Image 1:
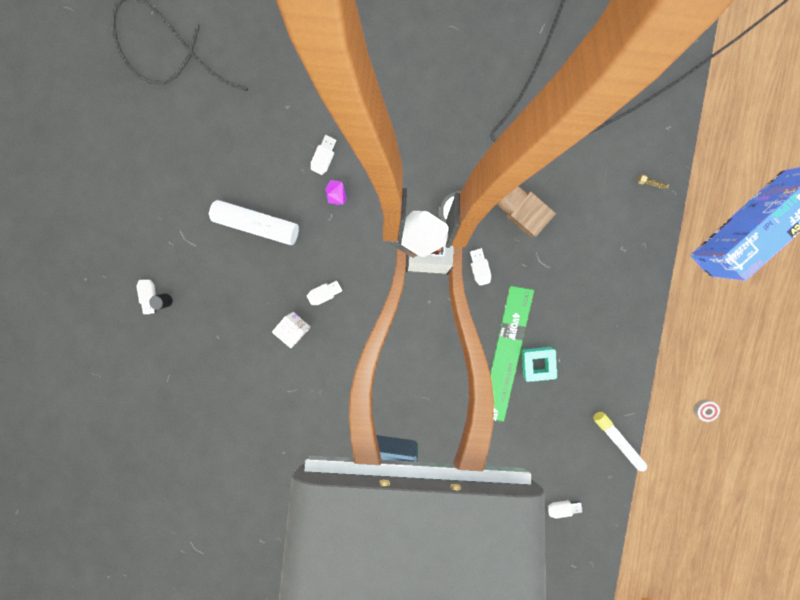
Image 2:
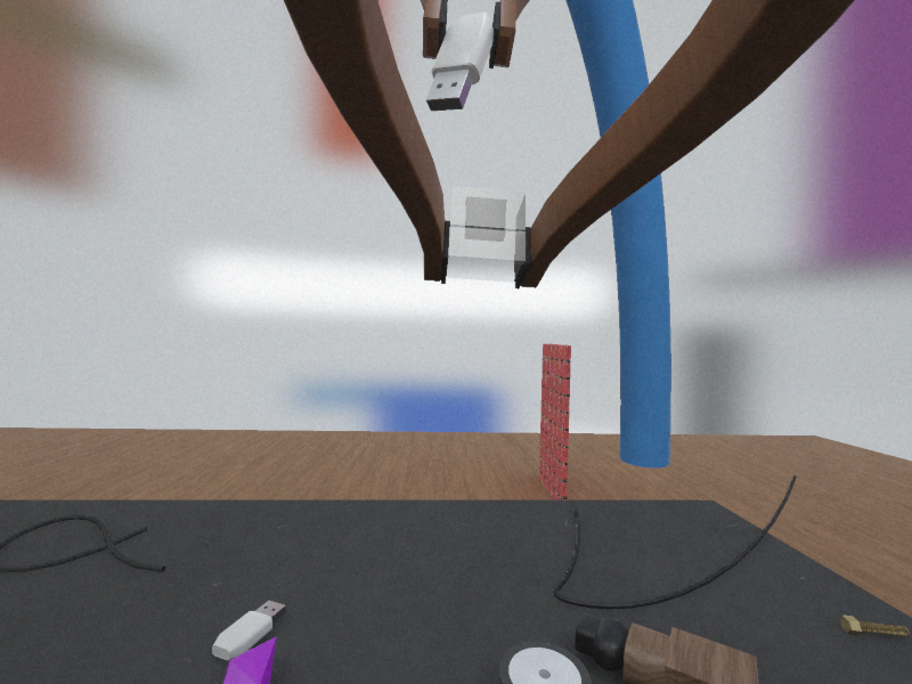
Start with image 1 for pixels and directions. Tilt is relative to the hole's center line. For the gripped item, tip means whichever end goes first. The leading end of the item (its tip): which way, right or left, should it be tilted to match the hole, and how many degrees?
Right, 14°

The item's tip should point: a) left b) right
b

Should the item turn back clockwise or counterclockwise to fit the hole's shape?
counterclockwise

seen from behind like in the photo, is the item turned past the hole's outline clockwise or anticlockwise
clockwise

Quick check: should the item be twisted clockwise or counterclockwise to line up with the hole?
counterclockwise

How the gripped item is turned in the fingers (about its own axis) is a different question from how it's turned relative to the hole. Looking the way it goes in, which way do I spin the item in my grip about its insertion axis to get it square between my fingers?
Counterclockwise

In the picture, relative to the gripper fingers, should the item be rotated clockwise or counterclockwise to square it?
It should be rotated counterclockwise.

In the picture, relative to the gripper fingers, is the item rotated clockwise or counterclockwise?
It's rotated clockwise.

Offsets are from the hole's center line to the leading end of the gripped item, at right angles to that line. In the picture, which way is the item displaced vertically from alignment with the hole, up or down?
Down

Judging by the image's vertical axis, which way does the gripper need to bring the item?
Up

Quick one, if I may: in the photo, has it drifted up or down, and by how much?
Down, 6 mm

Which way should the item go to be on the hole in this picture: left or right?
right

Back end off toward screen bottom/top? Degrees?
Toward screen bottom, 2°

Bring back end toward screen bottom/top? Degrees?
Toward screen top, 2°
